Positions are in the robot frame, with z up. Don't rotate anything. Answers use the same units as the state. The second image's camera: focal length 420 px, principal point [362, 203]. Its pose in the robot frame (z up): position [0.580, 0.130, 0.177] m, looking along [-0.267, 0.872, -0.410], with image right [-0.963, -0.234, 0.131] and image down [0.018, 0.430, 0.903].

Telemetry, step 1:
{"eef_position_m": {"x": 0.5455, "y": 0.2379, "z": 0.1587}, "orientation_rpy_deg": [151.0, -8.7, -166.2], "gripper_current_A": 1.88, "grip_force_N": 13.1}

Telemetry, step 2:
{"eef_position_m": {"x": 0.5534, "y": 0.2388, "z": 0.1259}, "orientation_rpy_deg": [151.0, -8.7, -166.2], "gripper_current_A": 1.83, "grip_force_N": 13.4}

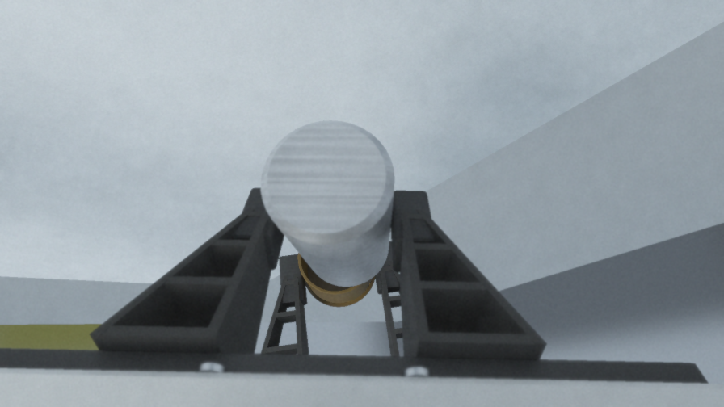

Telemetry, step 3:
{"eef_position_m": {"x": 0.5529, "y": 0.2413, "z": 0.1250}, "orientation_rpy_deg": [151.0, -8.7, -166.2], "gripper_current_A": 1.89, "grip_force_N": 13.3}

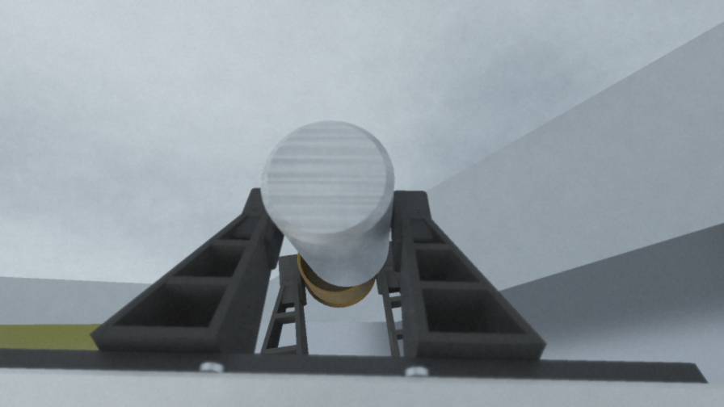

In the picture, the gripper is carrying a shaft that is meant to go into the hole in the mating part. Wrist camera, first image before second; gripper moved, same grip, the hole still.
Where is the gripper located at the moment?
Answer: {"x": 0.5529, "y": 0.2413, "z": 0.1250}

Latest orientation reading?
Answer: [151.0, -8.7, -166.2]
